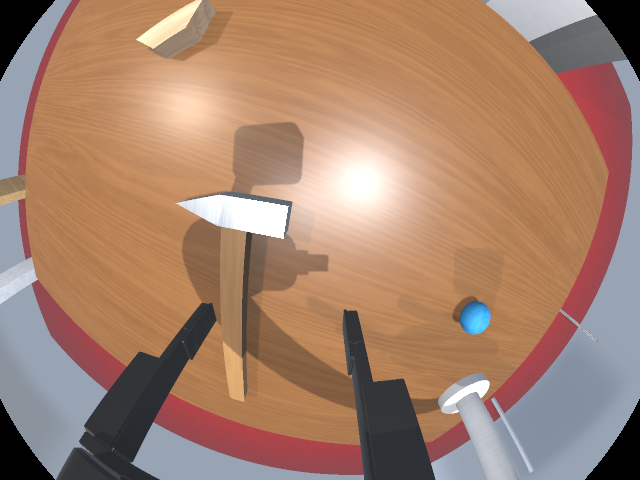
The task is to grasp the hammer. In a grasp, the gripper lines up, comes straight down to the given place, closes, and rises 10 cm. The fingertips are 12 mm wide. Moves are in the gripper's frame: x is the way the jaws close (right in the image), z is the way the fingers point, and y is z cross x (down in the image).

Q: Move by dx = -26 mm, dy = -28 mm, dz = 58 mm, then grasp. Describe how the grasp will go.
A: It's held firmly, and lifts cleanly.

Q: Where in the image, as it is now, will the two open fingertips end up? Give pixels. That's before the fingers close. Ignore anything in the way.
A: (210, 235) and (300, 236)

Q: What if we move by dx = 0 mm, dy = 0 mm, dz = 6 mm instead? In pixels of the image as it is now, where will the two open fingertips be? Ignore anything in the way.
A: (218, 306) and (342, 312)

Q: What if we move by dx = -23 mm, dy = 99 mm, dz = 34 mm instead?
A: (232, 370) and (307, 378)
